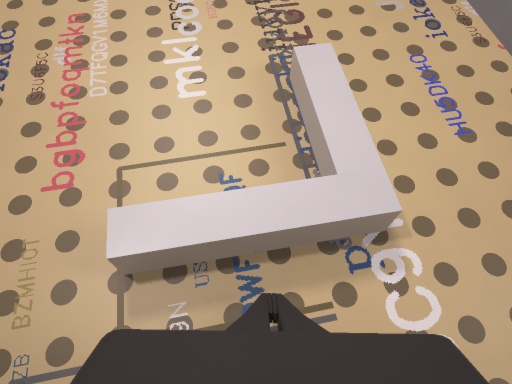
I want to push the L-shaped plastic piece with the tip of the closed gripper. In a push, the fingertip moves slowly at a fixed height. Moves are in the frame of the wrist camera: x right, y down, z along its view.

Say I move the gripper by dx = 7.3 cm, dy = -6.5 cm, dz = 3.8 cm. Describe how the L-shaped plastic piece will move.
It slides, and turns counterclockwise by about 15° (seen from above).

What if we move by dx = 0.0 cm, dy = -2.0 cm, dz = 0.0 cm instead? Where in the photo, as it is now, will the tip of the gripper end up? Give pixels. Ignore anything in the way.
(271, 258)

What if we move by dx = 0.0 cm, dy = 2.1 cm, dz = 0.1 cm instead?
(271, 338)
